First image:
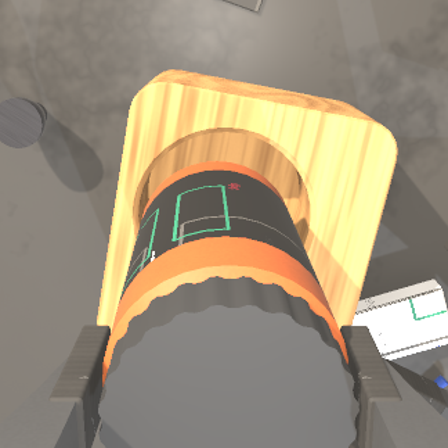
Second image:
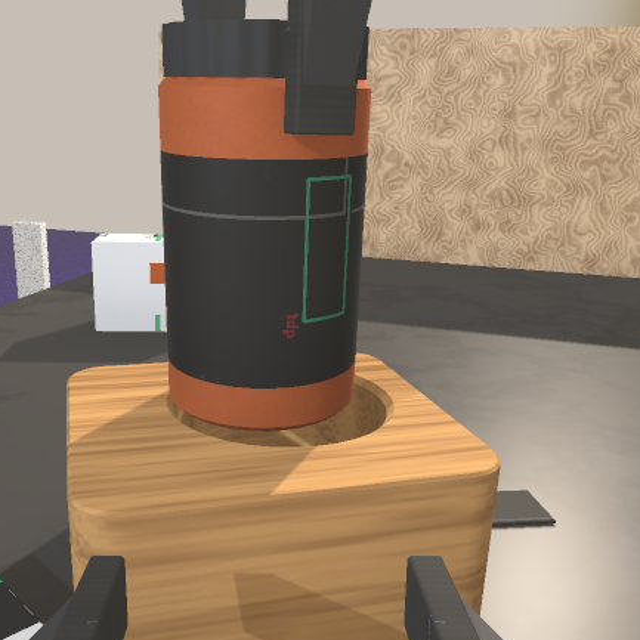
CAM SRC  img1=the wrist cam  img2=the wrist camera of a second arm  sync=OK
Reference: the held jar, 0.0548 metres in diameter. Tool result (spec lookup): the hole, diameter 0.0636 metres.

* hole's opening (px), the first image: (224,218)
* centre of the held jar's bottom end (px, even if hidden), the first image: (216,232)
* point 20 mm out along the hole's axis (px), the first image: (225,238)
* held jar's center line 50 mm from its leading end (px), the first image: (220,298)
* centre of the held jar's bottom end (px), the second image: (261,393)
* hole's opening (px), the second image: (280,398)
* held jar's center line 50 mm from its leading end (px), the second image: (263,227)
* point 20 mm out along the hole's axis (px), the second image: (282,334)
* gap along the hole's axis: 1.2 mm
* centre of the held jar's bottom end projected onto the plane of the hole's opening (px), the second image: (261,397)
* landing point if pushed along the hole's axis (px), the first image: (216,231)
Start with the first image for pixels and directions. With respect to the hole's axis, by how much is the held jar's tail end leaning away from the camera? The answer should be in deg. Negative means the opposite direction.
1
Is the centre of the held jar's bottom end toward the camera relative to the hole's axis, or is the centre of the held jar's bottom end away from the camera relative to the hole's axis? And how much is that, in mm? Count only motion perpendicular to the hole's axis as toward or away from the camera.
away, 4.8 mm
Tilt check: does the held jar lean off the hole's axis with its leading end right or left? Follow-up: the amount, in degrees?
left, 2 degrees
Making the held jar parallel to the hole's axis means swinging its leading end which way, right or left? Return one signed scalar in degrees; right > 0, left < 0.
2
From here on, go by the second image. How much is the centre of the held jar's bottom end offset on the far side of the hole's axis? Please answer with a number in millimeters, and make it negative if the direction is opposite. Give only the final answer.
0.7
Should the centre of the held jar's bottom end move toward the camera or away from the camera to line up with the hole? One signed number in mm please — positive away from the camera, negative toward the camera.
-0.7
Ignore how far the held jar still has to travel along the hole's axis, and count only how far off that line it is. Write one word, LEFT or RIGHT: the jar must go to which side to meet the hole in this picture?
RIGHT
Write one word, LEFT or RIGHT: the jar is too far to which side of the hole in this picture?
LEFT
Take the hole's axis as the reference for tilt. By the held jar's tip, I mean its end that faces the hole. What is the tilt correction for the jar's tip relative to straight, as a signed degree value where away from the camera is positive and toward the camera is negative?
-2°
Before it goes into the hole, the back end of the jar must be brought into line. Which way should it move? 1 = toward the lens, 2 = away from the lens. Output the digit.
2
